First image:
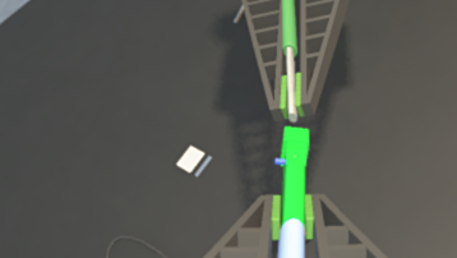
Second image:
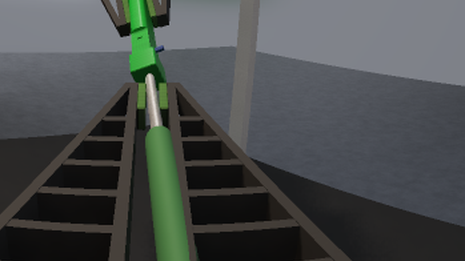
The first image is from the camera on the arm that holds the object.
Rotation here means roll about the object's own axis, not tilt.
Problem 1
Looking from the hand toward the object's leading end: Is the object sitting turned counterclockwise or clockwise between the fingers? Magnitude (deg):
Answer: Clockwise, 8°
